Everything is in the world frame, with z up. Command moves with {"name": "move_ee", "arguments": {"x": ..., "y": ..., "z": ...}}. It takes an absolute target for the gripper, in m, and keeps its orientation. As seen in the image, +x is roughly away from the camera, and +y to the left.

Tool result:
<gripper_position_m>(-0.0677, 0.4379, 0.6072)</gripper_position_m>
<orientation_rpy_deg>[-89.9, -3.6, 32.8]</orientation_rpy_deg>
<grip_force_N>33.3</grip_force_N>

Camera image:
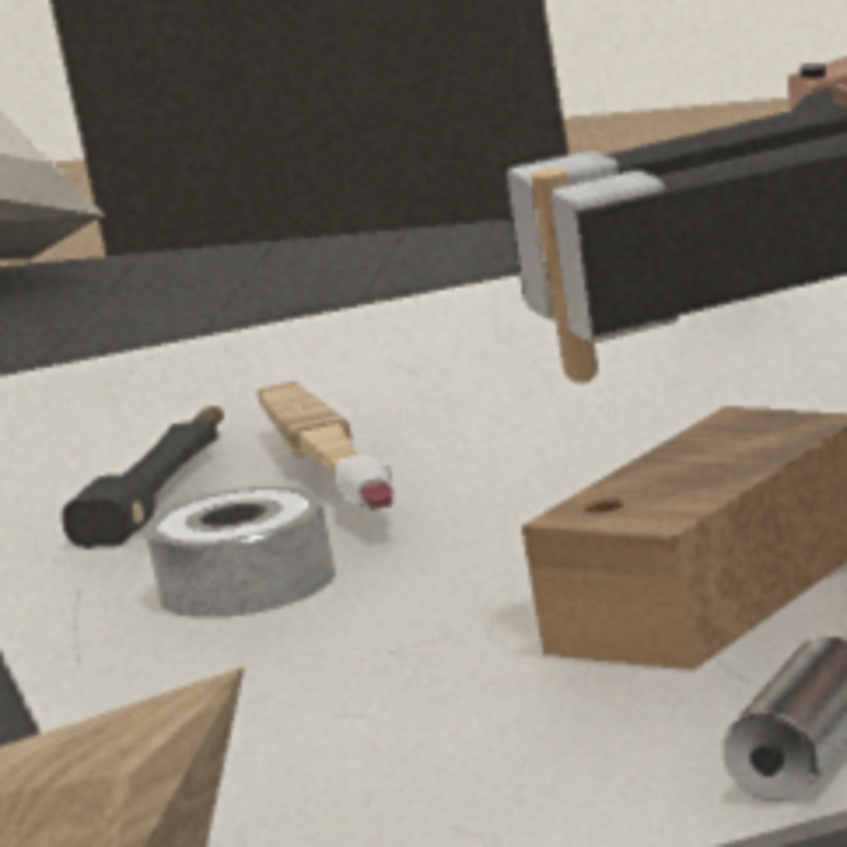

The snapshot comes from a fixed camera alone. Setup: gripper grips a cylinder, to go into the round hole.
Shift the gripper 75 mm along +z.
{"name": "move_ee", "arguments": {"x": -0.0677, "y": 0.4379, "z": 0.6822}}
